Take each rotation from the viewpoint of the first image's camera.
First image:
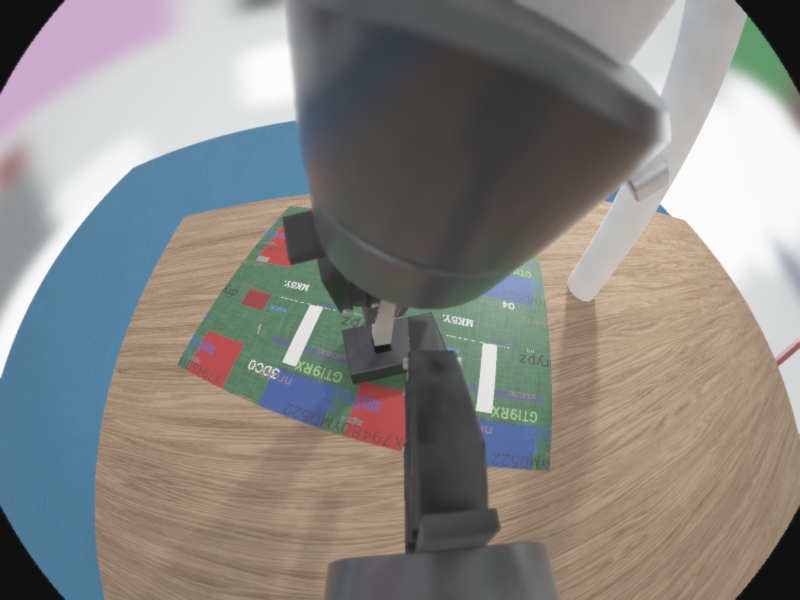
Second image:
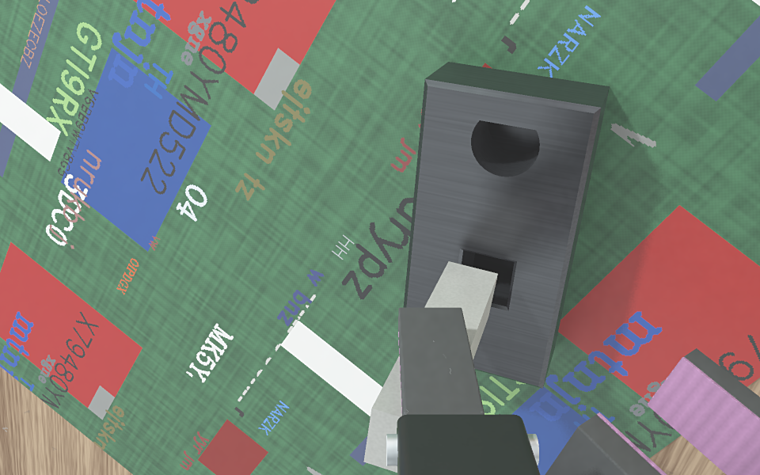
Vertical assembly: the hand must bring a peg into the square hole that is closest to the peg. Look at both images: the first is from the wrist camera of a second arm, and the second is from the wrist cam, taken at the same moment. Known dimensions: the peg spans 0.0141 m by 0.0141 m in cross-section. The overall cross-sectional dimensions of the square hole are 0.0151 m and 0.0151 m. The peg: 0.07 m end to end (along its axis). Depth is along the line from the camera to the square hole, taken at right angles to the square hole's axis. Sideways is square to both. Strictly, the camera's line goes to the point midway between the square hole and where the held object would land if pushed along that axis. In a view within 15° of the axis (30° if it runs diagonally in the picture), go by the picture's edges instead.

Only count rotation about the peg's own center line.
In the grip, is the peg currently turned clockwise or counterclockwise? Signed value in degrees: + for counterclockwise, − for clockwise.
-7

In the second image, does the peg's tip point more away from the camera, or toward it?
Away
